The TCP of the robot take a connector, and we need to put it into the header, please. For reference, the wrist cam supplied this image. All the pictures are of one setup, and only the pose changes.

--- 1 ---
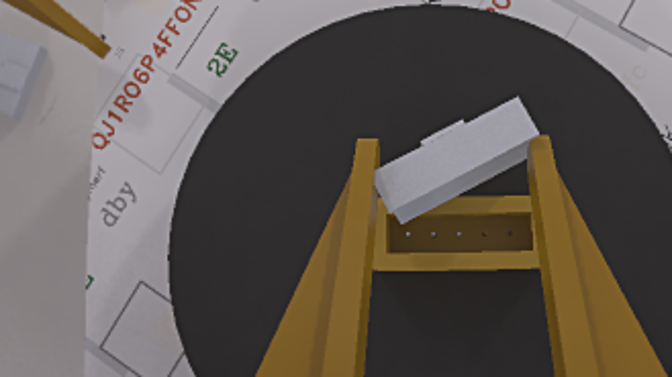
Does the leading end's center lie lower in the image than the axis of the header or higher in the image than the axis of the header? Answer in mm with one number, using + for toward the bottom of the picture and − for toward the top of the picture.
-13.2

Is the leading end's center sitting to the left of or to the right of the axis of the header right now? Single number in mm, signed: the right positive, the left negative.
-0.8
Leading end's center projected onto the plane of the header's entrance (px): [456, 176]

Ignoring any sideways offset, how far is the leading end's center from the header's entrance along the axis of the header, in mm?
Unclear when looking along the axis: probably 0 to 19 mm. A side view would help.

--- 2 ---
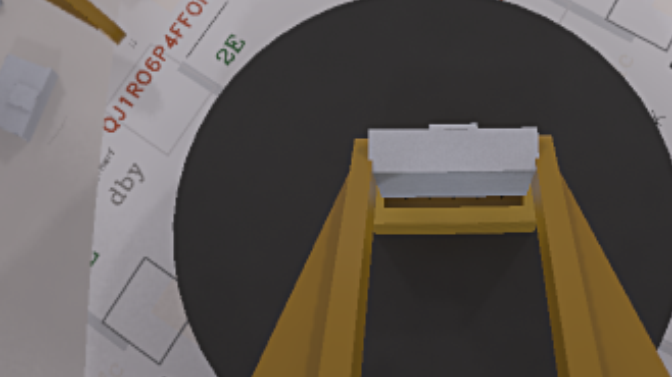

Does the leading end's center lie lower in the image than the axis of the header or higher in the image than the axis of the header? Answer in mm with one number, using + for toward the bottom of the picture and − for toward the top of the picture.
0.0

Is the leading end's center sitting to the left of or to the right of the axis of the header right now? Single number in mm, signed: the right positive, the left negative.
0.0
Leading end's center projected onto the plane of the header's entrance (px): [453, 188]

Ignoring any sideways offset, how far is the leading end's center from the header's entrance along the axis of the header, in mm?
Unclear when looking along the axis: probably 5 to 28 mm. A side view would help.

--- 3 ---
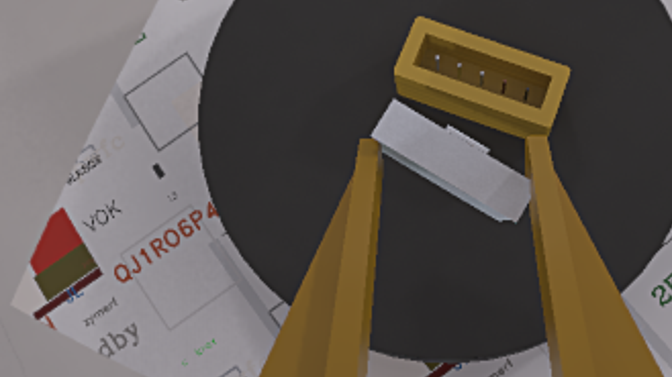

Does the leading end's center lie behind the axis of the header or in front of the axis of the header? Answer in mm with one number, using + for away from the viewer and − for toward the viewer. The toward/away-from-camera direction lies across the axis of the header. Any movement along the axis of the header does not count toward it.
-27.3

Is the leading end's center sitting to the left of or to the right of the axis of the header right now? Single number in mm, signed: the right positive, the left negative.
-7.4
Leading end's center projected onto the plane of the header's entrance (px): [446, 175]
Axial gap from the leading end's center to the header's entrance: 6.6 mm

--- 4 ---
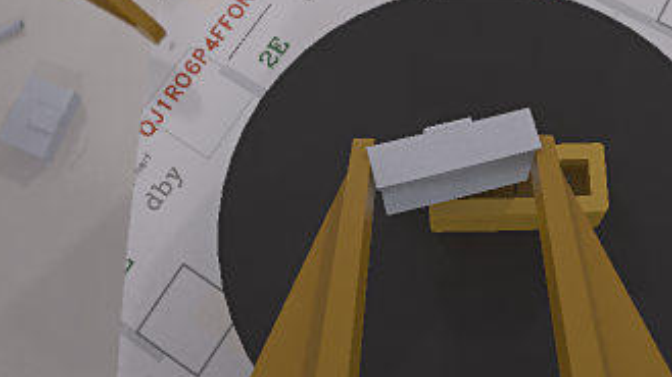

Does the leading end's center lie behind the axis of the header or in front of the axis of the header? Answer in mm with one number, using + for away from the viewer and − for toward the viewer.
-2.5

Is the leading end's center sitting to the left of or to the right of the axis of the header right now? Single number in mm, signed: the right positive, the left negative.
-14.9
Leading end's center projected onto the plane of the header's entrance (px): [452, 182]
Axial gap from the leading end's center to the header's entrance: 1.3 mm

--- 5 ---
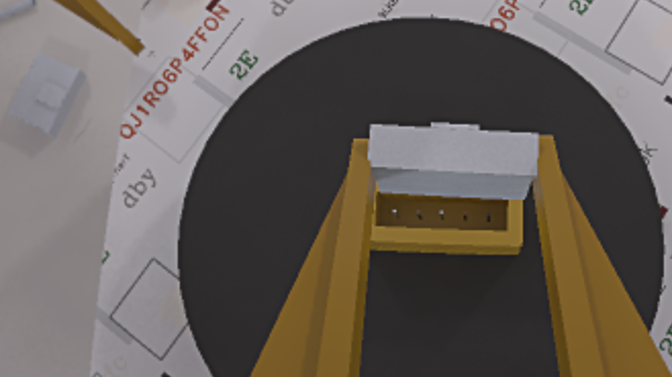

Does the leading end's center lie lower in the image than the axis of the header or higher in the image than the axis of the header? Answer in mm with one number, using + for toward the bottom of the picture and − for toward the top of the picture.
-3.0

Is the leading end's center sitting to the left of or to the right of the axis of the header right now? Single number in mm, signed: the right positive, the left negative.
3.6
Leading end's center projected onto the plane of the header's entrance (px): [455, 200]

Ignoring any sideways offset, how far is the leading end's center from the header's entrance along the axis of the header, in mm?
Unclear when looking along the axis: probably 18 to 42 mm. A side view would help.

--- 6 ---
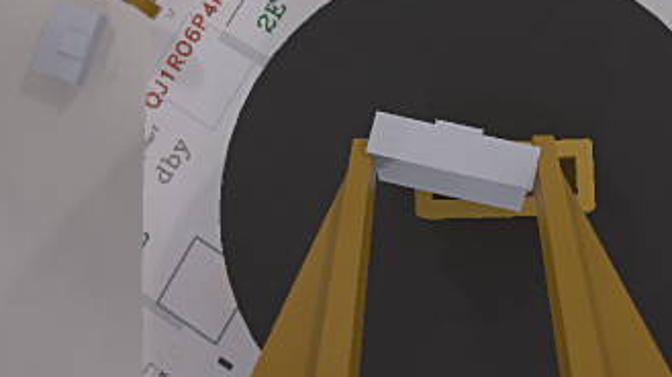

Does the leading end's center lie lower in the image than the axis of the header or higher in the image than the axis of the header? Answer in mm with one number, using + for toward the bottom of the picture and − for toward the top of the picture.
0.2

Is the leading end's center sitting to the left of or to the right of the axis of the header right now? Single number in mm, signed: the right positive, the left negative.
-11.6
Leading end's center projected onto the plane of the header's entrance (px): [454, 179]

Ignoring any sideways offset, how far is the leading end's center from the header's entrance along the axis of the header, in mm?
Unclear when looking along the axis: probably 0 to 19 mm. A side view would help.
